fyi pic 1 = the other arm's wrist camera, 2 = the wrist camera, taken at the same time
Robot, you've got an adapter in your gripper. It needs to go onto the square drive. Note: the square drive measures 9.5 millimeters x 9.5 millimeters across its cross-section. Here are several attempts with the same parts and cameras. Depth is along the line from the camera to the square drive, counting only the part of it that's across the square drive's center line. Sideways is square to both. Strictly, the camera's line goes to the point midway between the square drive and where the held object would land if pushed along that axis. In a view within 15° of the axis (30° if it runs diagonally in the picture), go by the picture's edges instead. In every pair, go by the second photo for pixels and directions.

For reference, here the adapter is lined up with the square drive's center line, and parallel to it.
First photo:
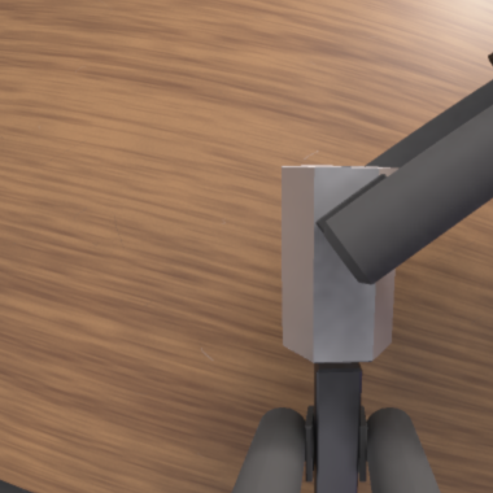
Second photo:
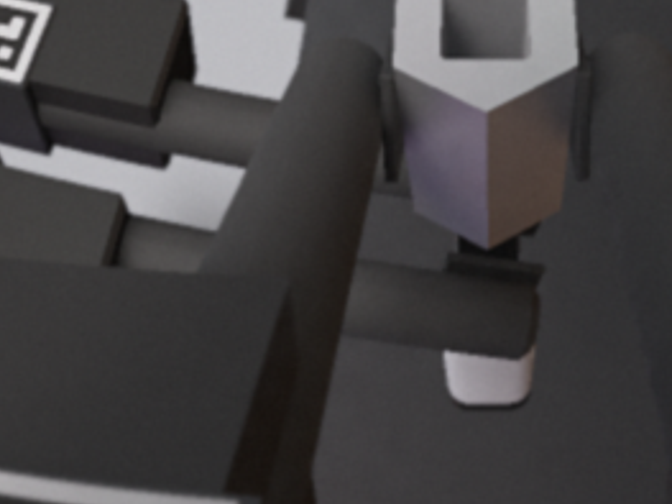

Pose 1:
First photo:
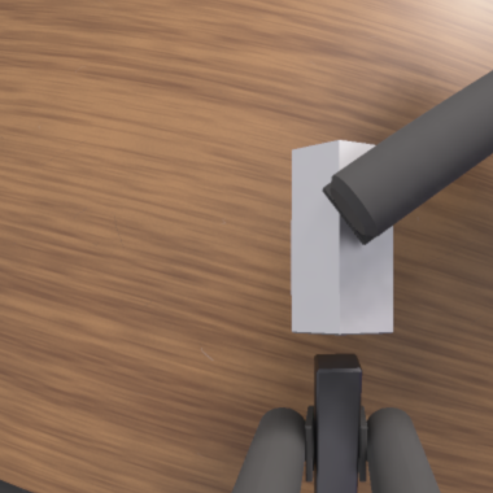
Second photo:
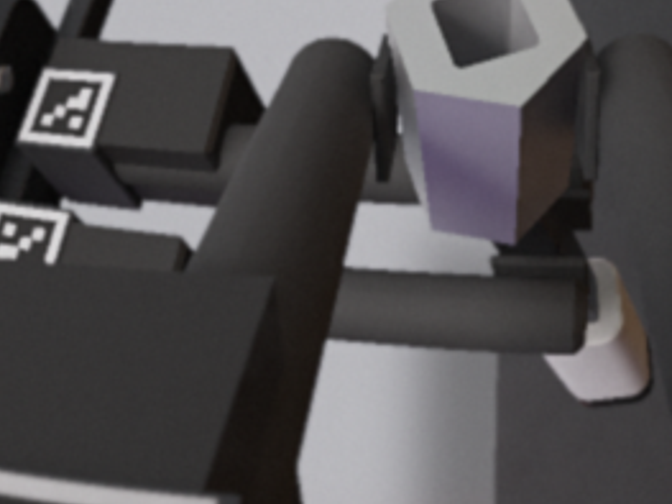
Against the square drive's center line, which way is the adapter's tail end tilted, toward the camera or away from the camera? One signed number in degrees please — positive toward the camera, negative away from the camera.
7
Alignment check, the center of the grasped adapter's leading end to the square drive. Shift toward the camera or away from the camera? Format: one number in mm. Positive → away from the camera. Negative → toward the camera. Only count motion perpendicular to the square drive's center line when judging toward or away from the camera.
0.6
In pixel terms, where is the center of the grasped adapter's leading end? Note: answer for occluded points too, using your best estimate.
[486, 175]
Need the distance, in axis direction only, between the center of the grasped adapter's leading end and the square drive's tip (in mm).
6.9 mm

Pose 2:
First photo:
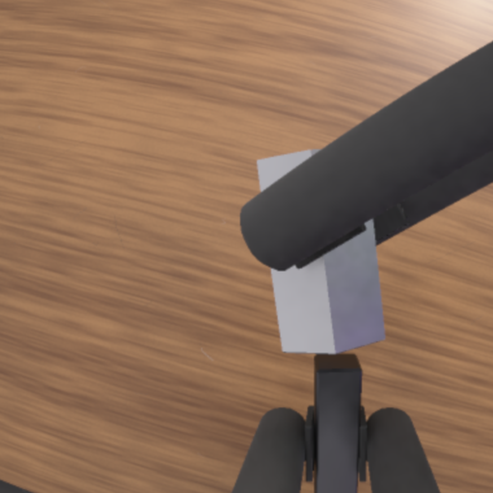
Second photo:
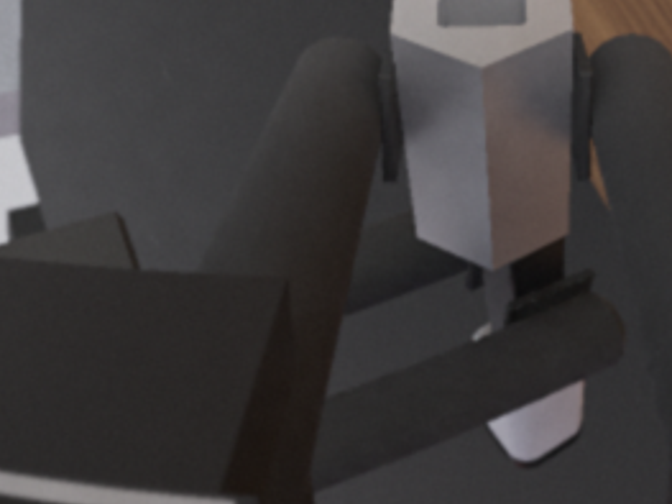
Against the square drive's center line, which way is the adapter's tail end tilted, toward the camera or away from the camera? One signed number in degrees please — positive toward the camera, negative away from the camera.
-9
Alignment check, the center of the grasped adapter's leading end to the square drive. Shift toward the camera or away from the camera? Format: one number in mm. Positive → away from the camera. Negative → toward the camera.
0.5
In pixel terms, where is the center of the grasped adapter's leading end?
[492, 204]
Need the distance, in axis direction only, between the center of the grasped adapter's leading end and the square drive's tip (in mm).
6.0 mm

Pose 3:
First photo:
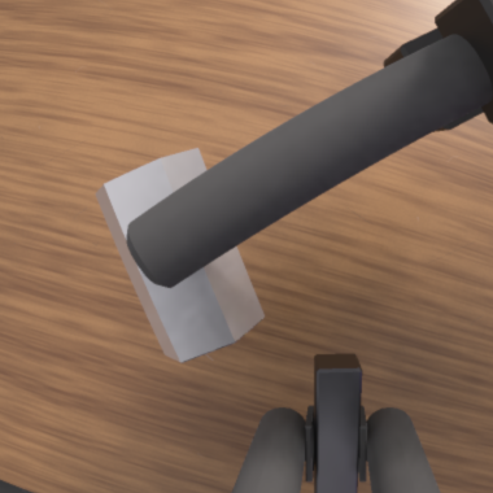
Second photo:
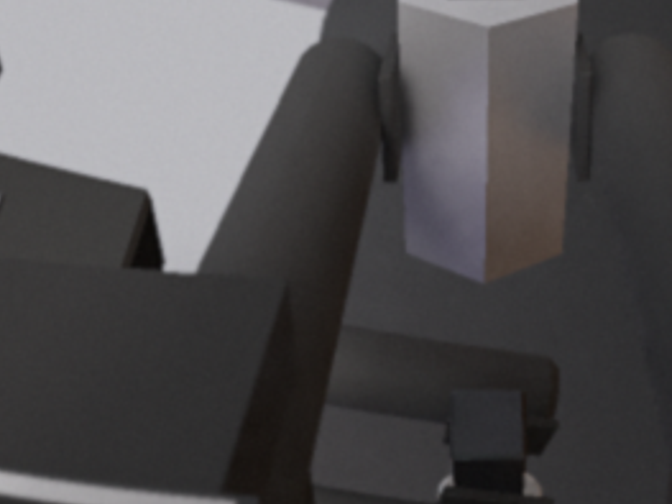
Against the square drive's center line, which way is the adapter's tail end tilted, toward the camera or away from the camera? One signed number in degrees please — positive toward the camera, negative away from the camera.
-20
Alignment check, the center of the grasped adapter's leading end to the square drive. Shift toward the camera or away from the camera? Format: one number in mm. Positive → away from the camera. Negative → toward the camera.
-25.5
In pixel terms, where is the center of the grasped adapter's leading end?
[483, 227]
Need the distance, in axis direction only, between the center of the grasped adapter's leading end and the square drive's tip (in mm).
5.9 mm
